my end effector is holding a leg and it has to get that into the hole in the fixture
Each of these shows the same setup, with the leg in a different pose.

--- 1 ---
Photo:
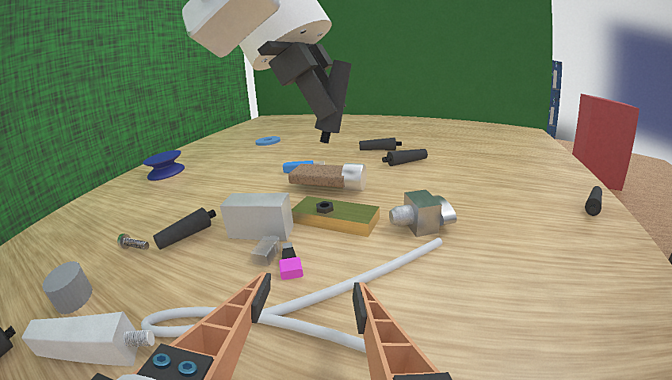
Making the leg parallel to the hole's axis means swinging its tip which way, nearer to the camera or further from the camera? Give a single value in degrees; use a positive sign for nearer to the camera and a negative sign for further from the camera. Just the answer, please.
-3.3
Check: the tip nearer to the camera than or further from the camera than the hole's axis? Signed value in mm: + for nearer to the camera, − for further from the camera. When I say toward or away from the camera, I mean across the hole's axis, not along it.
1.1
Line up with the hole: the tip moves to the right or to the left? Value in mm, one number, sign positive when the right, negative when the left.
-4.1
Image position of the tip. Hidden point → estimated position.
[324, 142]

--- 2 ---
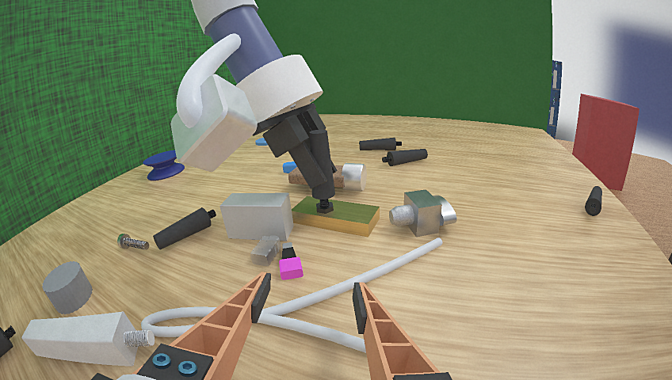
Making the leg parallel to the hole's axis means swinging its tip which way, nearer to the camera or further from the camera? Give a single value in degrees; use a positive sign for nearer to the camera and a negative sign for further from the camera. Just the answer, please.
0.0
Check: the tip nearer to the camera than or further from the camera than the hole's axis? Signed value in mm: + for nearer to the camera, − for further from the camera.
0.0
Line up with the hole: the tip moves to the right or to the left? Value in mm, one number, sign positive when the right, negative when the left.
0.0
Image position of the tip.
[324, 204]

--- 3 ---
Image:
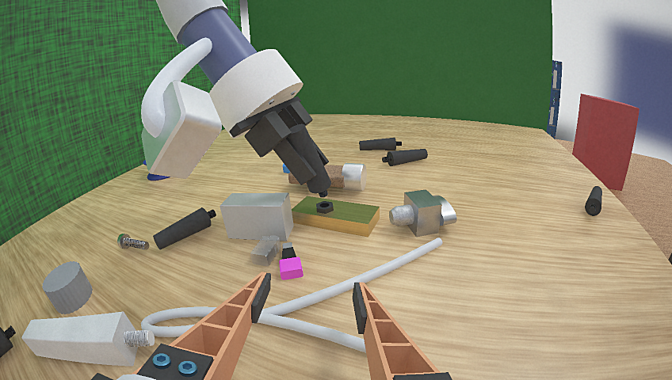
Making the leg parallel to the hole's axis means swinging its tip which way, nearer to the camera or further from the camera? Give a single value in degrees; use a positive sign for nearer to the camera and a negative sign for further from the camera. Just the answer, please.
11.0
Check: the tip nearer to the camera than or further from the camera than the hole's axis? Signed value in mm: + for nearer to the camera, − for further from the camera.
0.3
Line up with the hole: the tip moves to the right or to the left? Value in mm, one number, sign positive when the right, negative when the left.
-0.2
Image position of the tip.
[323, 194]

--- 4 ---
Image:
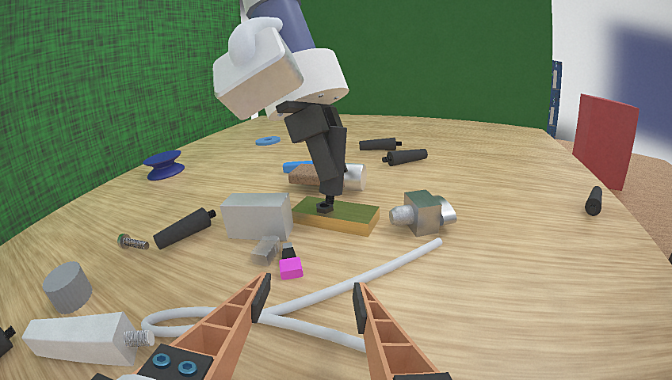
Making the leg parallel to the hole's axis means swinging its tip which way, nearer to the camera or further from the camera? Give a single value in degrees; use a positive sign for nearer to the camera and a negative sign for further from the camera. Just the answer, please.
-7.2
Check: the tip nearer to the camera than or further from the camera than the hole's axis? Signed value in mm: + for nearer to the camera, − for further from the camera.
4.8
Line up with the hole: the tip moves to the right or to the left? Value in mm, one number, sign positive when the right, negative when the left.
-4.3
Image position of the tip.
[329, 203]

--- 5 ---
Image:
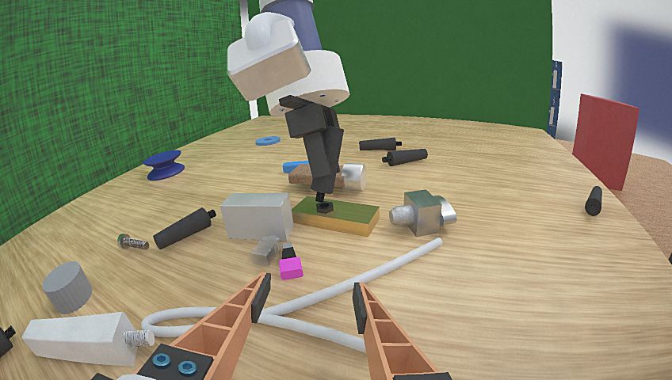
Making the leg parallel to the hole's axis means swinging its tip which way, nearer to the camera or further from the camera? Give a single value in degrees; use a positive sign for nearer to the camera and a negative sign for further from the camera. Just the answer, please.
-9.9
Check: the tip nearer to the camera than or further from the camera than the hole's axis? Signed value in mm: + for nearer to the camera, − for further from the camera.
-1.6
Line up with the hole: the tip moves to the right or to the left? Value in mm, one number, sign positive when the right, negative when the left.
4.5
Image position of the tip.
[319, 201]
